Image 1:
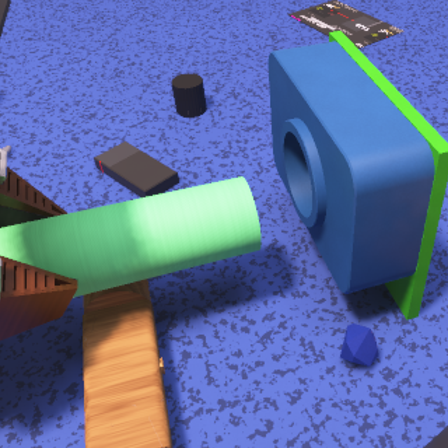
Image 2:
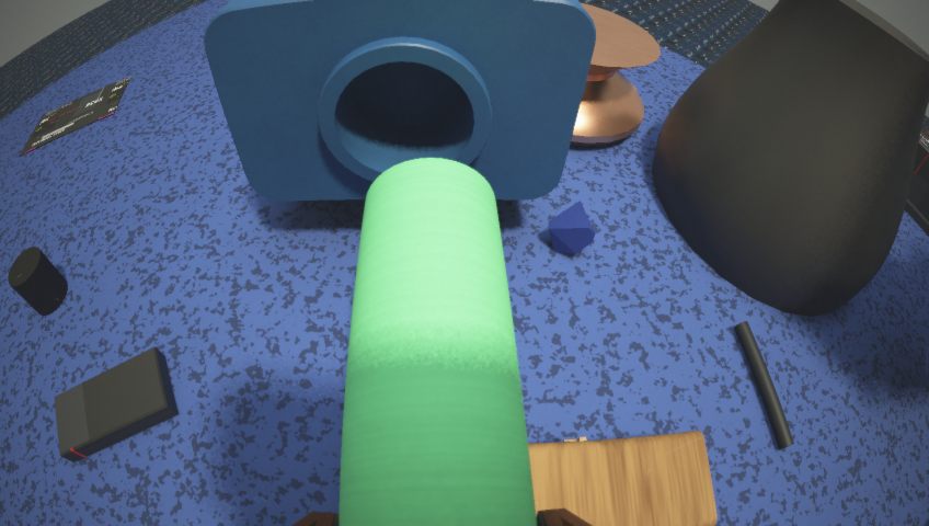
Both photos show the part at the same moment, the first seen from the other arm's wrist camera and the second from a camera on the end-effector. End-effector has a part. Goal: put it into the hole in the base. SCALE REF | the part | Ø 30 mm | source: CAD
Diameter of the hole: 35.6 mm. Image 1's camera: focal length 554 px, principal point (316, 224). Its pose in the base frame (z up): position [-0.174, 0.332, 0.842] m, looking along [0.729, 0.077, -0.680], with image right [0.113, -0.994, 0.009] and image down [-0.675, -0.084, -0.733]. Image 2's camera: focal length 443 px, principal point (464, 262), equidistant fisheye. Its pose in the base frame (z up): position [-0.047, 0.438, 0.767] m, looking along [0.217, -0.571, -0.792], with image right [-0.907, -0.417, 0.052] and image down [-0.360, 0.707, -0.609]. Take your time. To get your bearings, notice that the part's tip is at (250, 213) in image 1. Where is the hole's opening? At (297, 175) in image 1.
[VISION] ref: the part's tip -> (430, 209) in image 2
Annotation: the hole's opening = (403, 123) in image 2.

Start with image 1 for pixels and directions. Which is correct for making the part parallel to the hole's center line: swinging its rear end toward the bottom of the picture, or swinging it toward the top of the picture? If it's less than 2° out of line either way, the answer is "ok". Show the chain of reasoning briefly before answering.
Tip at (250, 213)
50 mm back along its center line: (120, 243)
If it were straight, that would be at (120, 244)
The difference has a component of 0.3 px toward the top of the picture
At about 2.68 px/mm, that's 0.3 / 2.68 = 0.1 mm
Its rear end leans asin(0.1 / 50) = 0° that way
=> ok

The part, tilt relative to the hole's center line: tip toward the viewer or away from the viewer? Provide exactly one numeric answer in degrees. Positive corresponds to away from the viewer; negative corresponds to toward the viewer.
1

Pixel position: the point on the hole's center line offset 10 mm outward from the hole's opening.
(273, 180)

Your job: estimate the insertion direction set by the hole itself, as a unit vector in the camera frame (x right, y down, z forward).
[0.94, -0.23, 0.26]

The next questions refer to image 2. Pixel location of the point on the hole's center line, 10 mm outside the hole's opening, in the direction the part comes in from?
(401, 147)

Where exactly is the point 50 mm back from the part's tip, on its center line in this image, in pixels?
(434, 426)

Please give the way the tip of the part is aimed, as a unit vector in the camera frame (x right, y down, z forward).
[-0.06, -0.78, 0.62]

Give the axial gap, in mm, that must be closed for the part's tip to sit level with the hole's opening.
22.4 mm

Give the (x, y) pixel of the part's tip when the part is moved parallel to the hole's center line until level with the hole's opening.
(431, 149)

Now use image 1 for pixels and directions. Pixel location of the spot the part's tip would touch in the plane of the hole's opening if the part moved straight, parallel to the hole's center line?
(303, 201)

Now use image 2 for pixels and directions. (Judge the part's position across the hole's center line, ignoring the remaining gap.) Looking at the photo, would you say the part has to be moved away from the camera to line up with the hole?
No

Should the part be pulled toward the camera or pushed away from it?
pulled

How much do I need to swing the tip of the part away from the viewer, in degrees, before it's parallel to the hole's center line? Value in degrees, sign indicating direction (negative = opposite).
-1
